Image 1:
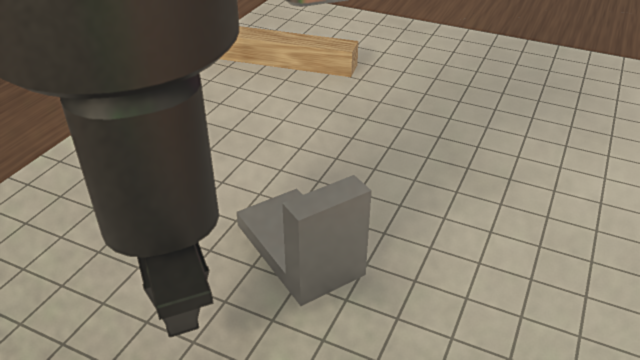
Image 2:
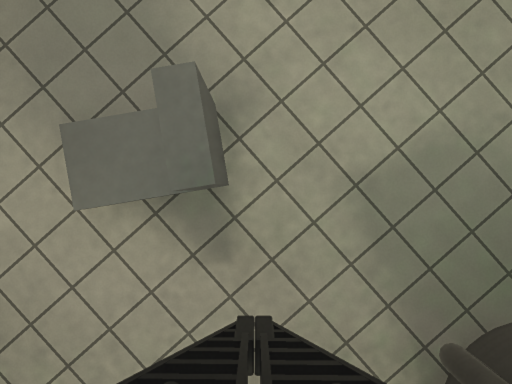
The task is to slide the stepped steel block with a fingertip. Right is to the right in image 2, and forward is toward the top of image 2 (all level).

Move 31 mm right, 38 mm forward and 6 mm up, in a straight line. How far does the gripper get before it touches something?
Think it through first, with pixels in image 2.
Path of the gripper's tip: (254, 331) to (336, 236)
Height above the table: 31 mm to 37 mm
Nothing is in the way.
Answer: All the way

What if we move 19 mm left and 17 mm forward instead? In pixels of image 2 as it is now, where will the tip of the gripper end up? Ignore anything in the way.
(206, 289)

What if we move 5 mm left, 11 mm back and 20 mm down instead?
(244, 337)

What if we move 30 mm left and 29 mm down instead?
(192, 306)

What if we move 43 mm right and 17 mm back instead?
(362, 373)
